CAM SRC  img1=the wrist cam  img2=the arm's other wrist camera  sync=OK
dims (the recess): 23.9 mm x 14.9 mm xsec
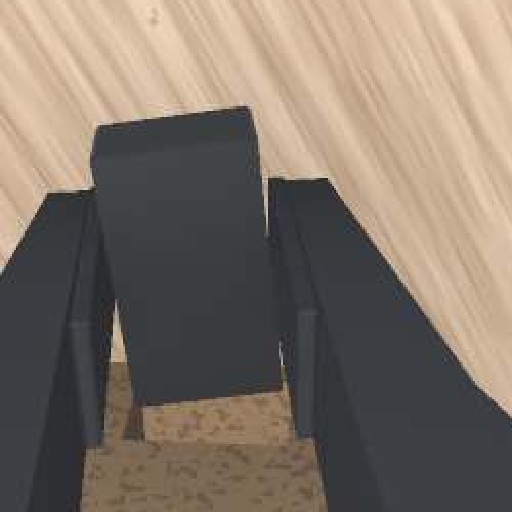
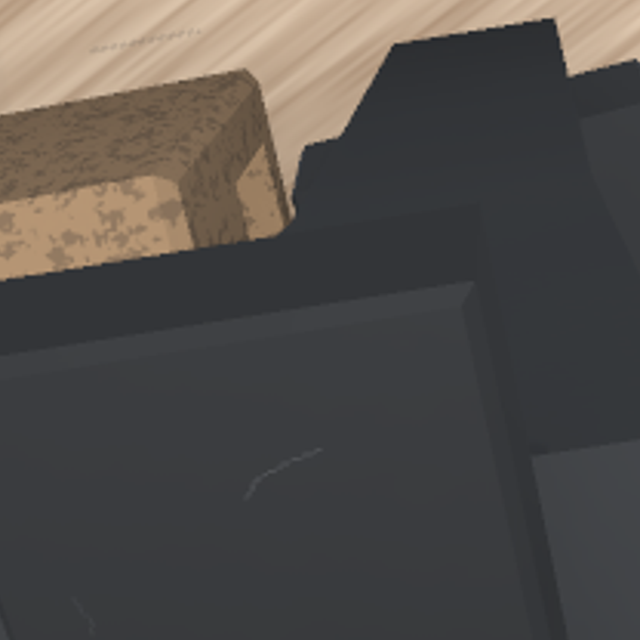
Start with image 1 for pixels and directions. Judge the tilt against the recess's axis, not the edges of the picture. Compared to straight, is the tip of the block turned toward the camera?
Yes
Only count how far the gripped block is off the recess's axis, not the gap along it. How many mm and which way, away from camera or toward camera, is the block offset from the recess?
1 mm away from the camera.
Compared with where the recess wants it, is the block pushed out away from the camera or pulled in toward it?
Pushed out
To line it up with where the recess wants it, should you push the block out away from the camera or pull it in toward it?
Pull in
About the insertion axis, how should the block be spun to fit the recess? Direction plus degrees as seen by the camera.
CW 9°
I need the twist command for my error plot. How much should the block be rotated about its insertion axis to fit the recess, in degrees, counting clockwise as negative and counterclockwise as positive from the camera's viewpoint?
-9°
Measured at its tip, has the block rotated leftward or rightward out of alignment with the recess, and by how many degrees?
Rightward, 4°
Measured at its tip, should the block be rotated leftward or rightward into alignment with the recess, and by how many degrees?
Leftward, 4°
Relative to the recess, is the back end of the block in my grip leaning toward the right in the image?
No
